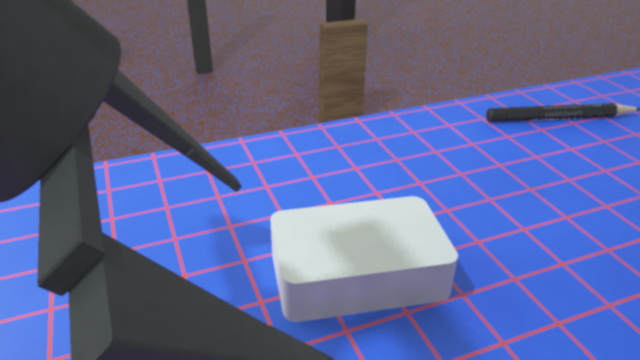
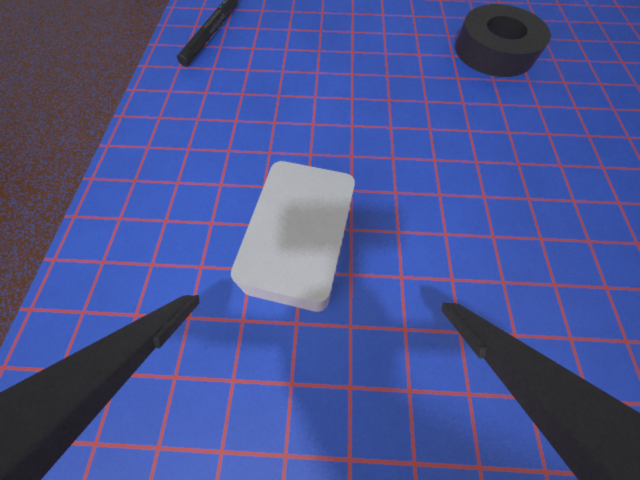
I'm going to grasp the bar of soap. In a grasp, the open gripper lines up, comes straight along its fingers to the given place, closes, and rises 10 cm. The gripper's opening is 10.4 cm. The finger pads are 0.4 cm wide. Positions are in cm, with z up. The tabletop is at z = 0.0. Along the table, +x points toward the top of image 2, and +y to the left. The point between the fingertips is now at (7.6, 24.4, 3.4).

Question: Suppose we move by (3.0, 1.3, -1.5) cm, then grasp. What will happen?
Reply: It's held firmly, and lifts cleanly.

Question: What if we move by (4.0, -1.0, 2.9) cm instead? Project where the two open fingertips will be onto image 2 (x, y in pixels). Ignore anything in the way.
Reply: (216, 182) and (478, 189)

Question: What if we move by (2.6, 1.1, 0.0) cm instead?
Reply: (185, 243) and (407, 249)
